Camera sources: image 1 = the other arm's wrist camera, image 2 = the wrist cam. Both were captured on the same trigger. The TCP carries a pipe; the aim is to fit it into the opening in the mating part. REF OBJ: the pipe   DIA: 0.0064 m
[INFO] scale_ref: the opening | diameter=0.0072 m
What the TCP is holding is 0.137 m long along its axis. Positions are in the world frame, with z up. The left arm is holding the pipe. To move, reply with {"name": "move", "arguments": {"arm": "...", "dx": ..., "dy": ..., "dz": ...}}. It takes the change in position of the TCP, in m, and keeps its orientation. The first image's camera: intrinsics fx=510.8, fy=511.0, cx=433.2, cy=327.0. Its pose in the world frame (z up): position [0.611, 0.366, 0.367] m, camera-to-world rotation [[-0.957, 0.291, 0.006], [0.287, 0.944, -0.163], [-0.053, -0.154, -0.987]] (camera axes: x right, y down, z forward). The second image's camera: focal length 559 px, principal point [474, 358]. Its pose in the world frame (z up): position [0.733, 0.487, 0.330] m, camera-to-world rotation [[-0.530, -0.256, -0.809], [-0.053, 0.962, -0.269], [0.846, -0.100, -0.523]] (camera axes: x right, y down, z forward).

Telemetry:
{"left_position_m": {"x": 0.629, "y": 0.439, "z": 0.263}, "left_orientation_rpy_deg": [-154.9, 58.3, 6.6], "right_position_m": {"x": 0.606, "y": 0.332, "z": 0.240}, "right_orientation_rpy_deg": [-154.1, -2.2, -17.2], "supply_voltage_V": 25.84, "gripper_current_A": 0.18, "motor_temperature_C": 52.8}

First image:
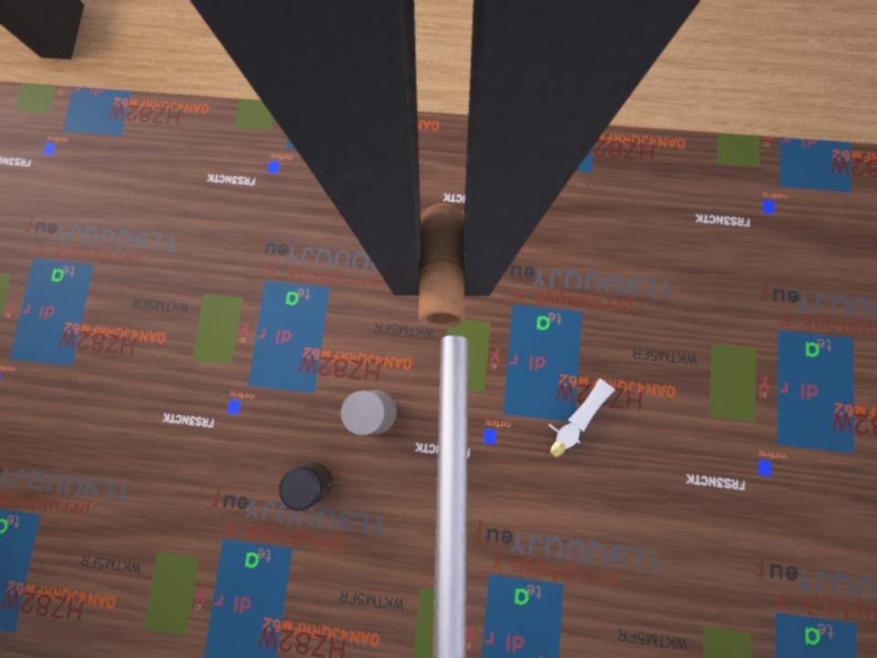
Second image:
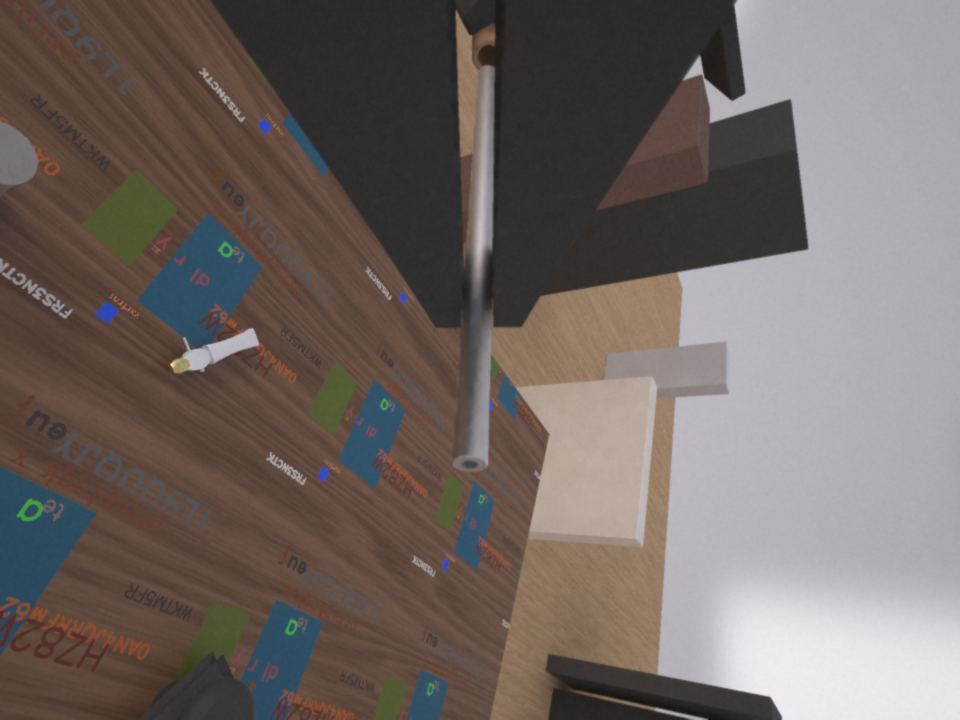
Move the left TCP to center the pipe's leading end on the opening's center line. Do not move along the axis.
{"name": "move", "arguments": {"arm": "left", "dx": 0.003, "dy": -0.001, "dz": 0.002}}
